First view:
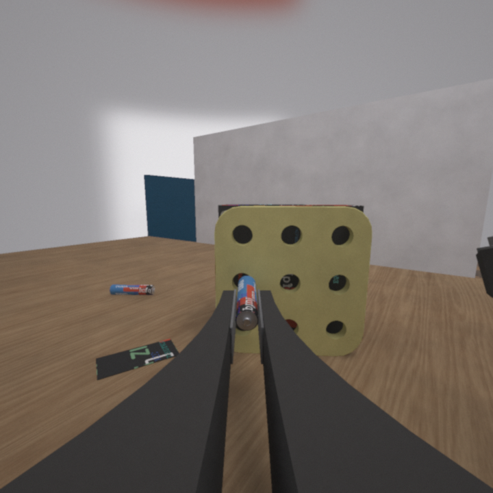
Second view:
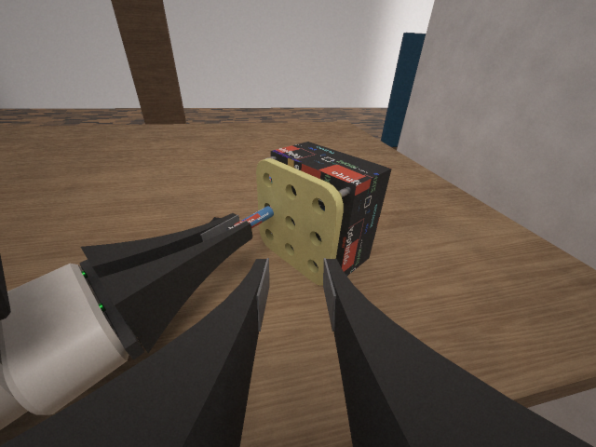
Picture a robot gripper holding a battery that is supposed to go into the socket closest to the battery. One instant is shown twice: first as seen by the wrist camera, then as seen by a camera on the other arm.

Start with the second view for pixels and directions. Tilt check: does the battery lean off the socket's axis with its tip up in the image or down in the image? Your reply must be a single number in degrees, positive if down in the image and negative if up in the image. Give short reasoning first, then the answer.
Tip at (270, 211)
20 mm back along its center line: (253, 220)
If it were straight, that would be at (252, 219)
The difference has a component of 2.1 px down in the image
At about 1.16 px/mm, that's 2.1 / 1.16 = 1.8 mm
Its tail end leans asin(1.8 / 20) = 5° that way, so its tip points up in the image
Answer: -5

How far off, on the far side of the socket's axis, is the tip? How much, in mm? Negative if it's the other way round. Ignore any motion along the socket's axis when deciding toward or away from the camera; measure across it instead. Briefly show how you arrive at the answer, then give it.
The second view: tip at (270, 211), socket at (268, 209)
The first view: tip at (246, 283), socket at (242, 282)
Let g be the gap along the axis, d the offset away from the second view's camera, and s the offset downward in the second view
s ≈ 2.1 mm
In the second view it looks -0.7 mm out along the axis: 0.85 g + 0.52 d = -0.7
In the first view it looks 3.0 mm across the axis (right is positive): -0.63 d + 0.78 s = 3.0
Solving: g = 0.5 mm, d = -2.2 mm
Answer: -2.2

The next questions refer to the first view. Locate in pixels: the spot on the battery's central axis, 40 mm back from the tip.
(246, 316)

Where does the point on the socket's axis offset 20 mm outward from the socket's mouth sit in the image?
(239, 294)

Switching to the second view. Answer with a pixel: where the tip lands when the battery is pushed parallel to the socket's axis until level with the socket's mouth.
(270, 210)

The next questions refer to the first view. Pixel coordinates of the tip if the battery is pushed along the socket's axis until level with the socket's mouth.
(247, 283)
